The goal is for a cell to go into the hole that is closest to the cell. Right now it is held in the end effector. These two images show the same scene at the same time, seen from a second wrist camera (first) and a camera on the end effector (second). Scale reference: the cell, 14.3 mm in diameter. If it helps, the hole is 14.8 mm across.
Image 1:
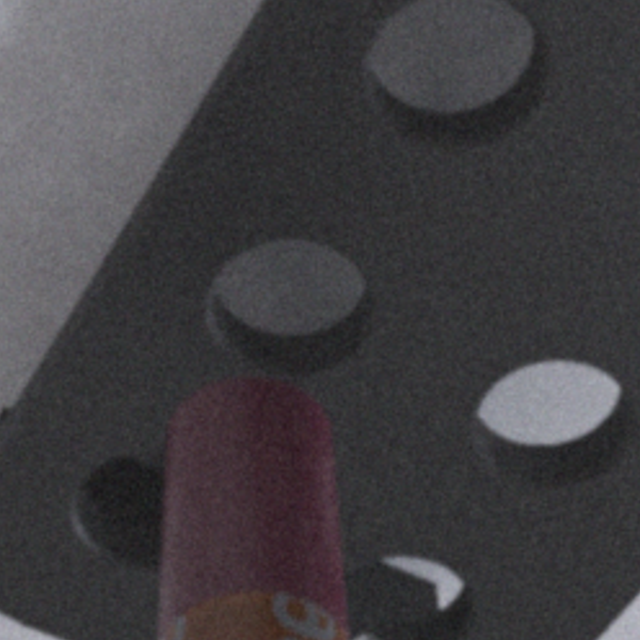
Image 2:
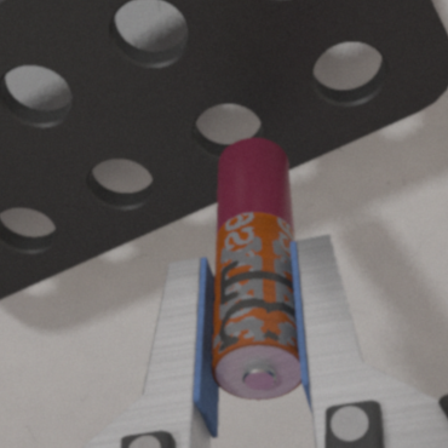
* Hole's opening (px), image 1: (290, 309)
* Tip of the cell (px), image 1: (249, 435)
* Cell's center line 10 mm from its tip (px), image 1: (251, 526)
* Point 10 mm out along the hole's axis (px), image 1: (291, 382)
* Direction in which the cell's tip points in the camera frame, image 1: [-0.02, -0.47, 0.88]
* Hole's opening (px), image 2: (228, 133)
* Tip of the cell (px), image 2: (253, 164)
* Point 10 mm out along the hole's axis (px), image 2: (228, 163)
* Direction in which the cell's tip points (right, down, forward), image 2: [0.00, -0.60, 0.80]
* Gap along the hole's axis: 12 mm
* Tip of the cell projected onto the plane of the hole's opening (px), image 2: (252, 127)
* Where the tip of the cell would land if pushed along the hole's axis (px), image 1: (251, 342)
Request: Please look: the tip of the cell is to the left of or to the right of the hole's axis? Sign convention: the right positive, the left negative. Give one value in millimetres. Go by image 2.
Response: 5
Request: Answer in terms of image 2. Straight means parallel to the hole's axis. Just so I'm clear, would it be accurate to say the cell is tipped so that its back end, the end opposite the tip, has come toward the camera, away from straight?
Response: Yes
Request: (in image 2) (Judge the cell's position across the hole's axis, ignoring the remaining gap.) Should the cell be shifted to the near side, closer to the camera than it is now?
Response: No
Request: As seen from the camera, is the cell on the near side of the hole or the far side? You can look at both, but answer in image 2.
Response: near
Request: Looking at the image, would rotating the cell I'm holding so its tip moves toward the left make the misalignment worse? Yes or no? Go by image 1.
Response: Yes
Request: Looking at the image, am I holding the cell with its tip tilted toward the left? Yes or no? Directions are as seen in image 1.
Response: Yes
